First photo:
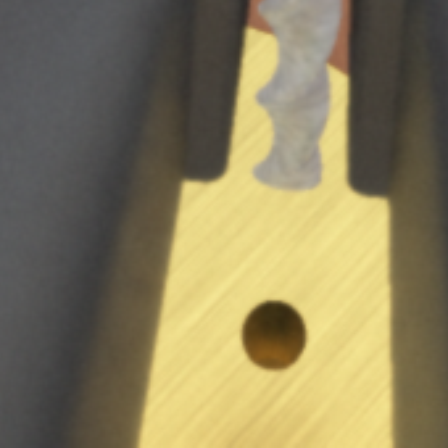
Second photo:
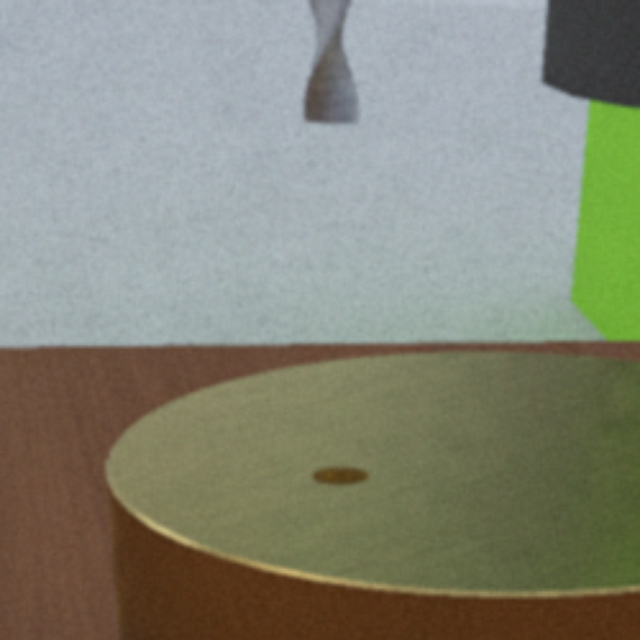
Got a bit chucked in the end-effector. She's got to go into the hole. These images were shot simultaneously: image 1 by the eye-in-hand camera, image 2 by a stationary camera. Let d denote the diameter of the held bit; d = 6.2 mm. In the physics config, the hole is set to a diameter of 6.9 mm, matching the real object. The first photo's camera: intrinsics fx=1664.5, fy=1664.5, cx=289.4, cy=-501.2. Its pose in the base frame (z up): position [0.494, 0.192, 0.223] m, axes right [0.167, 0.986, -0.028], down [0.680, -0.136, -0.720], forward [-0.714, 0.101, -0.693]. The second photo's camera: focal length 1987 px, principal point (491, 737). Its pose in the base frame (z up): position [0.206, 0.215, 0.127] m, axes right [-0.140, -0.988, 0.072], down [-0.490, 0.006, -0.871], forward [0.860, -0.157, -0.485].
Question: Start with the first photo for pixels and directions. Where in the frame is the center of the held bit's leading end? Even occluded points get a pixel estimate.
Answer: (286, 175)
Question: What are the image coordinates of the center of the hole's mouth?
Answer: (274, 335)
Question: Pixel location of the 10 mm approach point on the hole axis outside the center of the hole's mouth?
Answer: (276, 304)
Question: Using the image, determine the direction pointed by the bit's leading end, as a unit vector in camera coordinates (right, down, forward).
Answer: [-0.03, 0.68, 0.73]
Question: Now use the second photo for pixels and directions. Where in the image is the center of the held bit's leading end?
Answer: (331, 121)
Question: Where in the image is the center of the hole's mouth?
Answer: (340, 475)
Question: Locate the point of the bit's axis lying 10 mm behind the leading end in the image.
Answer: (329, 25)
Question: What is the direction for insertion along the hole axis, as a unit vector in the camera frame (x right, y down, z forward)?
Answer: [-0.01, 0.90, 0.43]
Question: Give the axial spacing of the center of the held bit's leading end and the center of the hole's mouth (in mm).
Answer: 41.0
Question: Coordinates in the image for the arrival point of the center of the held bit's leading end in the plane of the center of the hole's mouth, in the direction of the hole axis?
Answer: (338, 479)
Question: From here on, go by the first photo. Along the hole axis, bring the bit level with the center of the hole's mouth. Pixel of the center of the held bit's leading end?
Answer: (275, 322)
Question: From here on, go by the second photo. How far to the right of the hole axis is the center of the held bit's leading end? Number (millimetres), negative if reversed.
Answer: -0.2
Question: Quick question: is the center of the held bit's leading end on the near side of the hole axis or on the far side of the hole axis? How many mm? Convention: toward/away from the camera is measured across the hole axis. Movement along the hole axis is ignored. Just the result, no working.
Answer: 1.2 mm to the near side
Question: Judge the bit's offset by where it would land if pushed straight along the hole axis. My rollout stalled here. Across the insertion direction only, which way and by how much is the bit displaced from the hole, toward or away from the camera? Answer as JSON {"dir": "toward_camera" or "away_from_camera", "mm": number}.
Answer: {"dir": "toward_camera", "mm": 1.2}
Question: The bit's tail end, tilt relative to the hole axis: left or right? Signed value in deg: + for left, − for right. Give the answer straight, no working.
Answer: 0
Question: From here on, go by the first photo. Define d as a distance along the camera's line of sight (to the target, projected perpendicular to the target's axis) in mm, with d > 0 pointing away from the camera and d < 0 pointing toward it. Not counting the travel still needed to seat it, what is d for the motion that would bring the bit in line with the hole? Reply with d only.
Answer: -1.3
